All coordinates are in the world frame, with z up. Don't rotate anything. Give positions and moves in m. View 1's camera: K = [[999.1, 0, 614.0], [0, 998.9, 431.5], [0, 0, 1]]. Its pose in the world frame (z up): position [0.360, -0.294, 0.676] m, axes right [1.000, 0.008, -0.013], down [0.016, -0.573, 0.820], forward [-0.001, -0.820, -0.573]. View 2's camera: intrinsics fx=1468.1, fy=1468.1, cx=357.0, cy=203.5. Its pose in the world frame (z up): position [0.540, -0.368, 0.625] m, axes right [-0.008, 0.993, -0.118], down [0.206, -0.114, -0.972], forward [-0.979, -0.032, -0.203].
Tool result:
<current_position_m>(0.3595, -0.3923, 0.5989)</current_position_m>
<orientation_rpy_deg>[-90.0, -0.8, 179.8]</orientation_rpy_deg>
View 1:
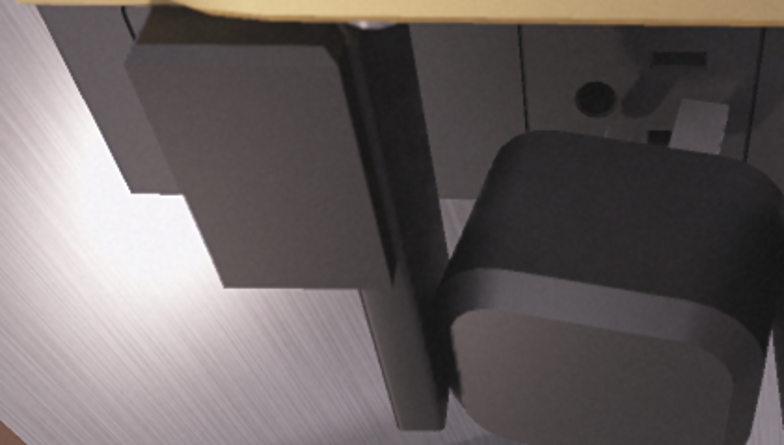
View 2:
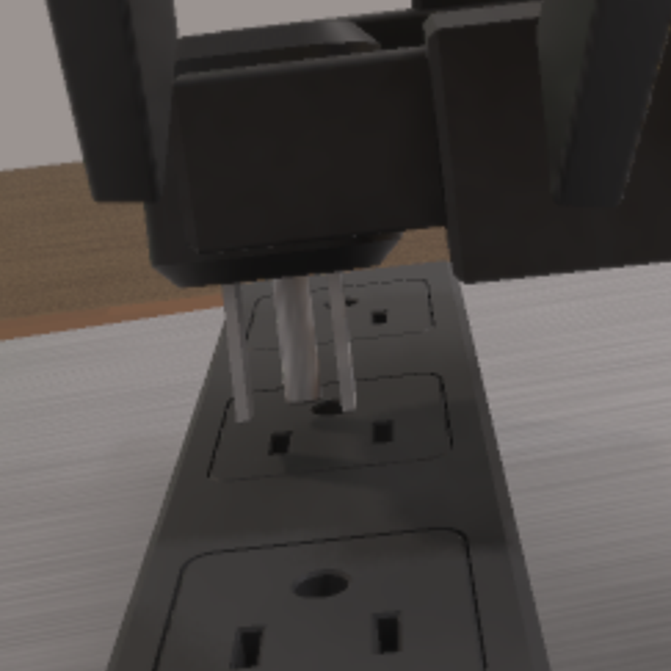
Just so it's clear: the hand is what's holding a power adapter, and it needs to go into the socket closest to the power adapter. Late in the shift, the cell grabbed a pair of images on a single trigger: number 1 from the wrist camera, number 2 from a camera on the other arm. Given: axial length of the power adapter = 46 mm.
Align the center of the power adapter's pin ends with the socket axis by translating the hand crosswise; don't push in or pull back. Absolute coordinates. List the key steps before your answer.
Now at (0.3595, -0.3923, 0.5989)
Move by (-0.0037, 0.0034, 0.0000)
x: 0.3595 - 0.0037 = 0.3558
y: -0.3923 + 0.0034 = -0.3889
z: 0.5989 + 0.0000 = 0.5989
Answer: (0.3558, -0.3889, 0.5989)
